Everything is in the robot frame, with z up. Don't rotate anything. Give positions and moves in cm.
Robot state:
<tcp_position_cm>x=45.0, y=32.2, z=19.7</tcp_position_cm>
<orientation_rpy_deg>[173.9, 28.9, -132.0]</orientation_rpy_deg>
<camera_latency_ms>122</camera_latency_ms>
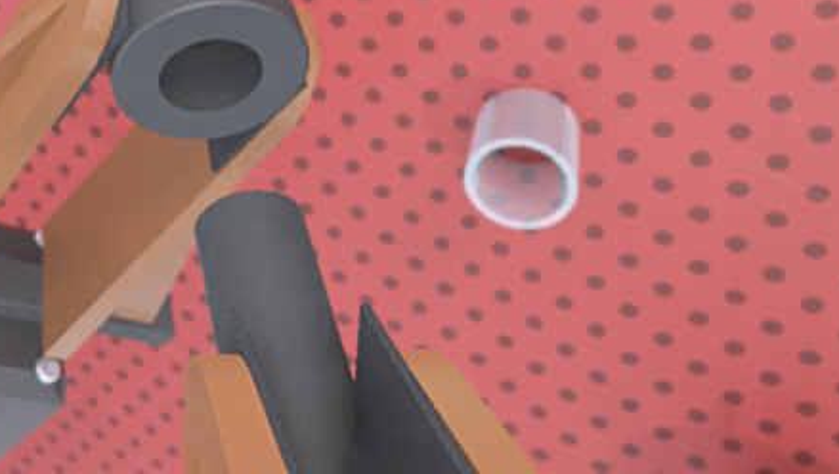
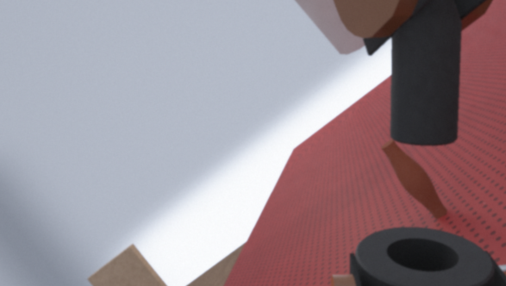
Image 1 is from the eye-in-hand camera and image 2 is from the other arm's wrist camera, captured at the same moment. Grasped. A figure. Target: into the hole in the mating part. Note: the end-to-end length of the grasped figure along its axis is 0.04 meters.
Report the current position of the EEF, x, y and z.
x=45.0, y=32.2, z=19.7
